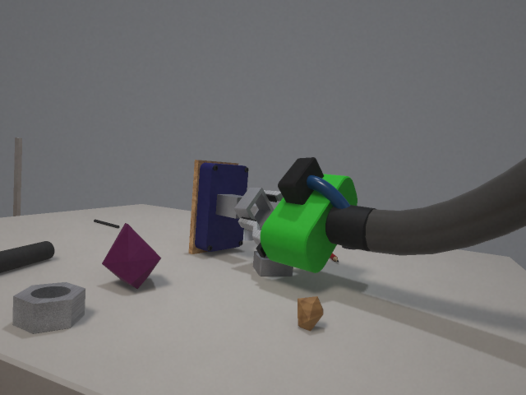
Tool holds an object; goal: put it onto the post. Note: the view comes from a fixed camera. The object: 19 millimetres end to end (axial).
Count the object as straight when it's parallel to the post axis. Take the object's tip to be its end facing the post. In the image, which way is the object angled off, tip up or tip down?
Tip down
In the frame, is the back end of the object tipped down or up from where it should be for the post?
up
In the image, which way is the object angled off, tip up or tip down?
Tip down
